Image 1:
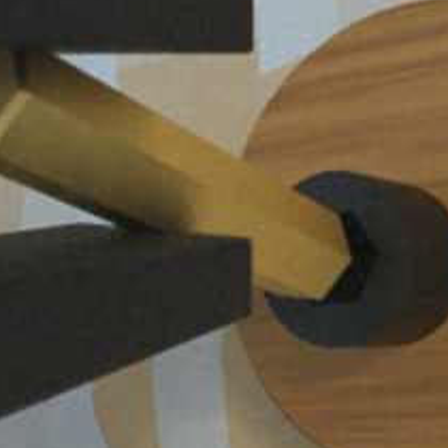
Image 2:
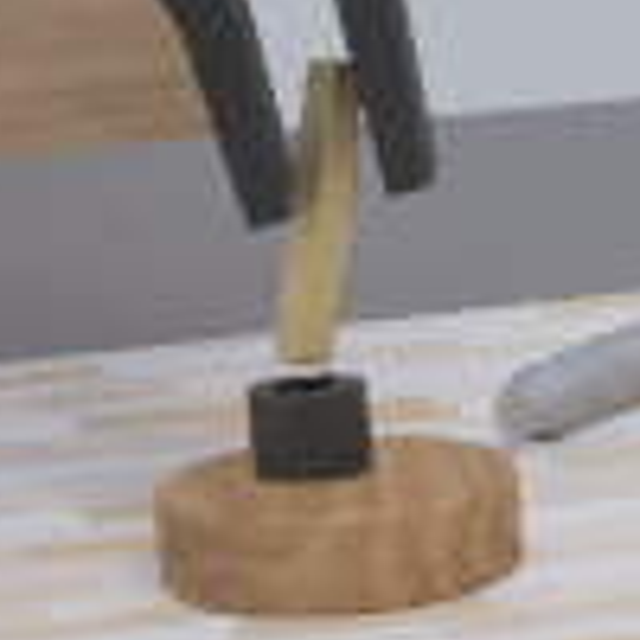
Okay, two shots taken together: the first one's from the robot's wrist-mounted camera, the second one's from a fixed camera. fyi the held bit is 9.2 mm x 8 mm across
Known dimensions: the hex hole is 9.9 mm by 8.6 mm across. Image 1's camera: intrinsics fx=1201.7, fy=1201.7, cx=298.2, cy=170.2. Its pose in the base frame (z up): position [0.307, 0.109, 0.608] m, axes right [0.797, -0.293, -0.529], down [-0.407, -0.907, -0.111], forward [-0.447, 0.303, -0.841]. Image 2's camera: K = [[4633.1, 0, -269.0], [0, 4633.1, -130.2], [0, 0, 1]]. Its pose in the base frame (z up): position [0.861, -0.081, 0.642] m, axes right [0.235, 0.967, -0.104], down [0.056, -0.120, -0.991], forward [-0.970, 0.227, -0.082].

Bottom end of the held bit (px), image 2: (303, 359)
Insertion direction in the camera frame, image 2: [0.10, 0.99, 0.08]
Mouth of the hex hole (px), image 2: (306, 385)
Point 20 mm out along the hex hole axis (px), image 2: (292, 244)
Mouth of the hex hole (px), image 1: (332, 258)
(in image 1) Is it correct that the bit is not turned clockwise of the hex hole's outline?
No
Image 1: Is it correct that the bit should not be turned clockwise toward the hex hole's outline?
Yes
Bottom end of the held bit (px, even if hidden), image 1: (311, 256)
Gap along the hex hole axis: 3.7 mm
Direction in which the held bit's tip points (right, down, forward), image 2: [-0.10, 0.99, 0.10]
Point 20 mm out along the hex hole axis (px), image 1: (207, 246)
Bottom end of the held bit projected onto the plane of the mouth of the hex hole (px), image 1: (332, 258)
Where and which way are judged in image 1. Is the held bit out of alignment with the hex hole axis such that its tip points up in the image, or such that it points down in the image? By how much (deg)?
12 deg down
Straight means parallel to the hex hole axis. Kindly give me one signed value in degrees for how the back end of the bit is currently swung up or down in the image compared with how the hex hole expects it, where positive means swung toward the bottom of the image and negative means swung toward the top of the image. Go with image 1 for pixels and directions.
-12°
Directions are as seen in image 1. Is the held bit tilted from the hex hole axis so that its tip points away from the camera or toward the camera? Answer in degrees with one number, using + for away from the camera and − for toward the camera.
-2
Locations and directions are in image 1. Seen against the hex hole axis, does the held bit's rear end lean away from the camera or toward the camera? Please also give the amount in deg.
2 deg away
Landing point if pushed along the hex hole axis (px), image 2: (305, 385)
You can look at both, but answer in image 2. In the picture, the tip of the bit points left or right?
left
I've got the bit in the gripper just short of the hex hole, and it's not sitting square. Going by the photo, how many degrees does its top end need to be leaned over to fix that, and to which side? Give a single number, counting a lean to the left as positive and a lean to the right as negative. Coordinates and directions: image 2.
12°
